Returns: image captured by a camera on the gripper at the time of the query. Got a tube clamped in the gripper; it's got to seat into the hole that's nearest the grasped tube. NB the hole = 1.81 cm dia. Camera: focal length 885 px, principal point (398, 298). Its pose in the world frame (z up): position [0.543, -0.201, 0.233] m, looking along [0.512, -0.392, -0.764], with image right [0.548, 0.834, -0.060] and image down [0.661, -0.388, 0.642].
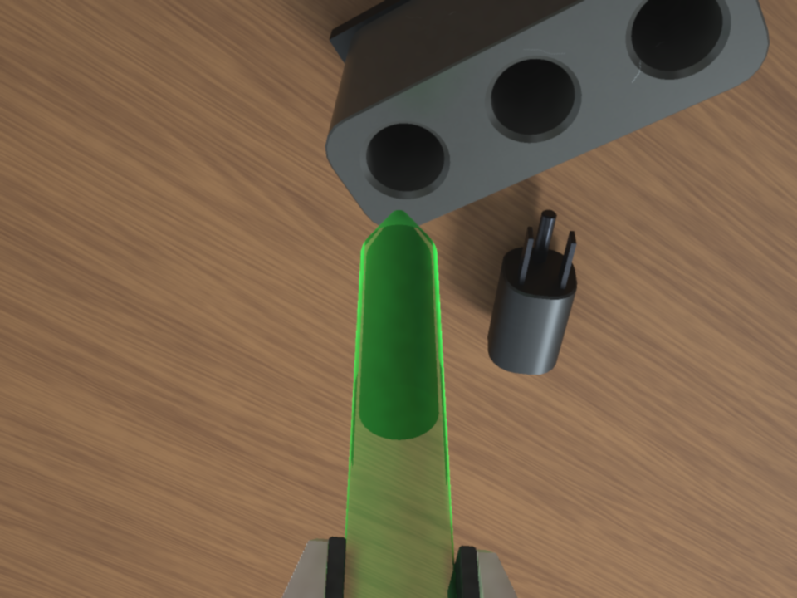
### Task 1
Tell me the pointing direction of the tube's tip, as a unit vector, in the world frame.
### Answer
[-0.02, -0.06, -1.00]
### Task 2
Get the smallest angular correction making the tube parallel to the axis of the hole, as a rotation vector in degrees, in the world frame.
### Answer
[3, -1, 0]
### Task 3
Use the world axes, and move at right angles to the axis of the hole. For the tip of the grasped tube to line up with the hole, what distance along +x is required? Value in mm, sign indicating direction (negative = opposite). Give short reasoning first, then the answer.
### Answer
Move right ≈ 0.0 mm, along [0.62, 0.79, 0.00]
Move to the far side ≈ 1.8 mm, along [0.79, -0.62, 0.00]
x: 0.0 × 0.62 + 1.8 × 0.79 = 1.4 mm
Answer: 1.4
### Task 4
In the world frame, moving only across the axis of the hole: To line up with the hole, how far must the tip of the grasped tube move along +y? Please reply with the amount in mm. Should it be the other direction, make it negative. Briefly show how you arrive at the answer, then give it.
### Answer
Move right ≈ 0.0 mm, along [0.62, 0.79, 0.00]
Move to the far side ≈ 1.8 mm, along [0.79, -0.62, 0.00]
y: 0.0 × 0.79 + 1.8 × -0.62 = -1.1 mm
Answer: -1.1
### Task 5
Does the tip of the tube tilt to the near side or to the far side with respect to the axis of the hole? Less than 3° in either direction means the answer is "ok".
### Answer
ok
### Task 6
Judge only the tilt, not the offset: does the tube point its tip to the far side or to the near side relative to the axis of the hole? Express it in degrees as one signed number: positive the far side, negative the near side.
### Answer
1
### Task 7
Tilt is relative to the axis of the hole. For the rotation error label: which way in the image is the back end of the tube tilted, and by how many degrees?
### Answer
Right, 3°
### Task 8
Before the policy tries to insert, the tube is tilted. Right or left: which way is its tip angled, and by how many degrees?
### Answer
Left, 3 degrees
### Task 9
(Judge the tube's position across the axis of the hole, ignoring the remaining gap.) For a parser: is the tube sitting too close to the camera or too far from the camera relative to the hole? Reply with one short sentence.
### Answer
It is too close to the camera.
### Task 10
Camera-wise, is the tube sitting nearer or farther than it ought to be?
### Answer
nearer
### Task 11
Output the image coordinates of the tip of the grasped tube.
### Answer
(398, 217)
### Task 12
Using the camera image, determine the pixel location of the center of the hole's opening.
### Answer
(404, 161)
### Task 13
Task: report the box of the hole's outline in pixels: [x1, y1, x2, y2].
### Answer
[365, 126, 444, 194]
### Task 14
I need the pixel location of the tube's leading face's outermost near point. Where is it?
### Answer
(399, 209)
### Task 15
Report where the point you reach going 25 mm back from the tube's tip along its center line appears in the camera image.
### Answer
(398, 293)
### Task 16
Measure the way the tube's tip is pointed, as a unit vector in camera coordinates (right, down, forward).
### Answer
[0.00, -0.63, 0.77]
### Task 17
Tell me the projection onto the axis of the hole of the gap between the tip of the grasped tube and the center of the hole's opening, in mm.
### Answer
25.1
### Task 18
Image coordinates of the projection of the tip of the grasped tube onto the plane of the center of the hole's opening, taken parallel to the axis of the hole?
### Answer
(405, 154)
